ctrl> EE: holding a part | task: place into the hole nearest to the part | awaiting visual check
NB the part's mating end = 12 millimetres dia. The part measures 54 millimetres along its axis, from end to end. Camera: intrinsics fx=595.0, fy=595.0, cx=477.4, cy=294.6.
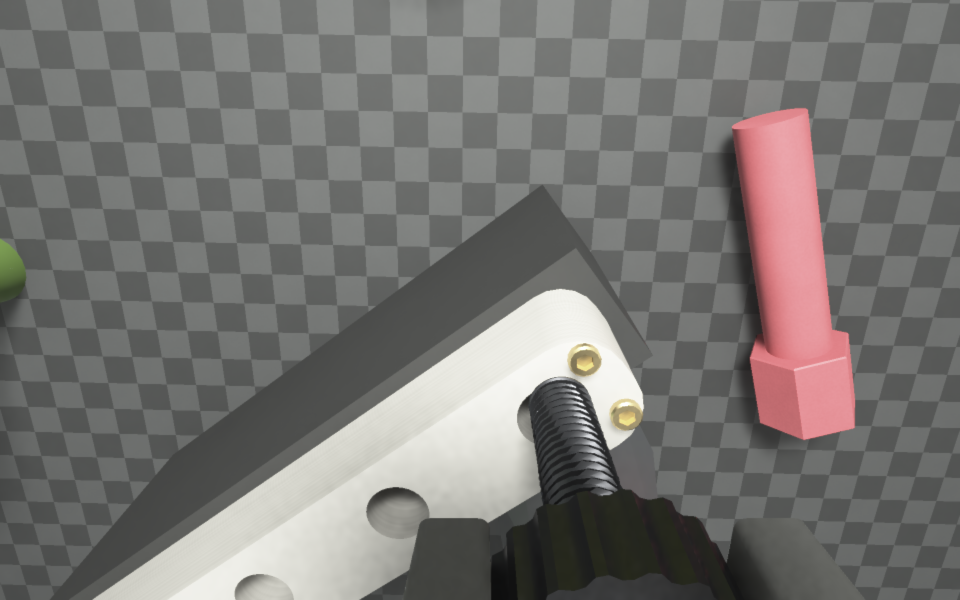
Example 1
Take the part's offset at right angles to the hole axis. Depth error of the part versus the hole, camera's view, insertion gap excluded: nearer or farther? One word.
nearer
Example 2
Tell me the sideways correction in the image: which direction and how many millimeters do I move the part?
Left, 2 mm
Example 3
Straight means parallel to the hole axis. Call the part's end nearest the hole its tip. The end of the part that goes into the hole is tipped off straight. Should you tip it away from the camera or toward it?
away
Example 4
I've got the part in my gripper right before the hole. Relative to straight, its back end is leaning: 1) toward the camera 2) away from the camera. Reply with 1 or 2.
2
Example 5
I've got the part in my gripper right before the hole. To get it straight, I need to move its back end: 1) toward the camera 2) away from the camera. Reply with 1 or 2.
1
